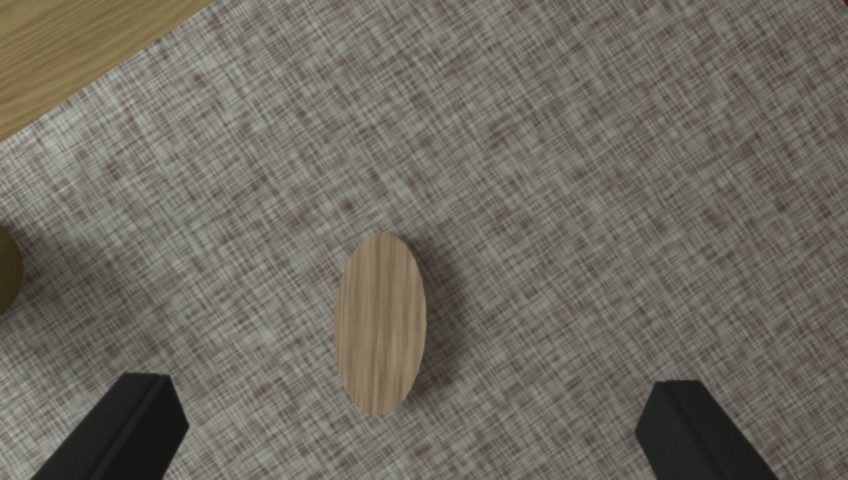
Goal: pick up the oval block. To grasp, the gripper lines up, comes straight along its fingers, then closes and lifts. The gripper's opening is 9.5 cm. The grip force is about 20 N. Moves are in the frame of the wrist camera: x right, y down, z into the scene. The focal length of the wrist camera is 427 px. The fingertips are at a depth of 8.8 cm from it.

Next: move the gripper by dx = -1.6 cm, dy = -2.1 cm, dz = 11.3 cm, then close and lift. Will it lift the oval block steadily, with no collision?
Yes

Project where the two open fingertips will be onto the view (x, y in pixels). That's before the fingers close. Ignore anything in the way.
[282, 264] and [485, 267]

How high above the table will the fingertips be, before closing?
1.4 cm

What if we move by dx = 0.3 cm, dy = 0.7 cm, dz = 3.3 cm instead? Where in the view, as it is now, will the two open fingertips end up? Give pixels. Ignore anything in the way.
[257, 380] and [592, 384]

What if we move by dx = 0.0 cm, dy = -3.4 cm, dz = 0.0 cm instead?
[181, 233] and [643, 242]
